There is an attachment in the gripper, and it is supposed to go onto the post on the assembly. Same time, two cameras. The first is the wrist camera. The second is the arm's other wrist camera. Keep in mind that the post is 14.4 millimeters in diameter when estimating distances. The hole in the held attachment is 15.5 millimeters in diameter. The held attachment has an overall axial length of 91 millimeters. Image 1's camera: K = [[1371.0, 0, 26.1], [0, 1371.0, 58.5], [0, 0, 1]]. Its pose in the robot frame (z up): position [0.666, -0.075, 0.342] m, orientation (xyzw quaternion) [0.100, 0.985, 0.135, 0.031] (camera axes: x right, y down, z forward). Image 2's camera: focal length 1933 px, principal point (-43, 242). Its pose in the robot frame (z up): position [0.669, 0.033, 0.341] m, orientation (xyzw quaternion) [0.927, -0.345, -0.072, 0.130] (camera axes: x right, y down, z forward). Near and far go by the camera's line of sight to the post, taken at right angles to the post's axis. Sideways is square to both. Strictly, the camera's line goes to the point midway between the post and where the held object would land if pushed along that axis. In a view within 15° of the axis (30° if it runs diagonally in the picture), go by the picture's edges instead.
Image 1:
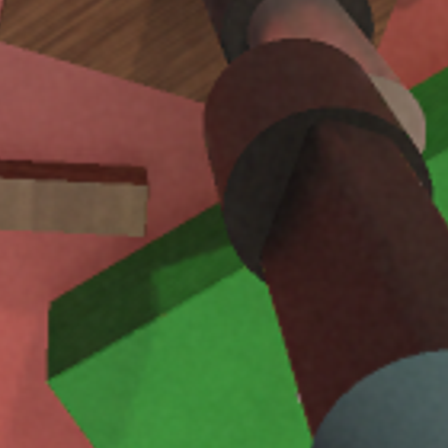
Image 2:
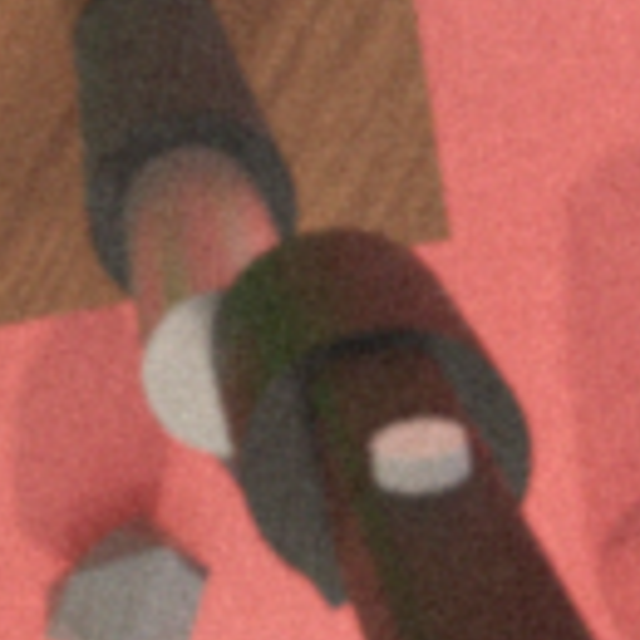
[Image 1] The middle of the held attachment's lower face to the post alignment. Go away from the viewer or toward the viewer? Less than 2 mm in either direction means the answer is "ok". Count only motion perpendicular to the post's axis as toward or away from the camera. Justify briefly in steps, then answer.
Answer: Image 1: leading end at (291, 122), post at (361, 136)
Image 2: leading end at (333, 346), post at (233, 372)
Let g be the gap along the axis, d the offset away from image 1's camera, and s the offset to the right in image 1
s ≈ -6.1 mm
In image 1 it looks -5.3 mm out along the axis: 0.38 g + 0.92 d + 0.05 s = -5.3
In image 2 it looks -0.1 mm out along the axis: 0.36 g - 0.67 d + 0.64 s = -0.1
Solving: g = 0.3 mm, d = -5.5 mm
Answer: Away
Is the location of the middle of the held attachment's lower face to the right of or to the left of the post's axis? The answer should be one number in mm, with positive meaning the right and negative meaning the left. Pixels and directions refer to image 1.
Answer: -6.1
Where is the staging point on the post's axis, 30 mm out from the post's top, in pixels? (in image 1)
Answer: (427, 243)
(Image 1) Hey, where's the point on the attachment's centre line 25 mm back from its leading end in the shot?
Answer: (329, 207)
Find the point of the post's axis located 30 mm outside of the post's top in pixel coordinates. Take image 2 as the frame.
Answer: (275, 534)
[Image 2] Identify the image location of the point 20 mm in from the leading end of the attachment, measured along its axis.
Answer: (374, 440)
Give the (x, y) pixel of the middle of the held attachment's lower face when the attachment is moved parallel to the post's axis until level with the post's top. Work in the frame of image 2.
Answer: (332, 344)
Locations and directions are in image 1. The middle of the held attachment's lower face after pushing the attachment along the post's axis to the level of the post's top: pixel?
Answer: (290, 121)
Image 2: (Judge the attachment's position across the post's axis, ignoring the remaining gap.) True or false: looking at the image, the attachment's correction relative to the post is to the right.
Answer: False
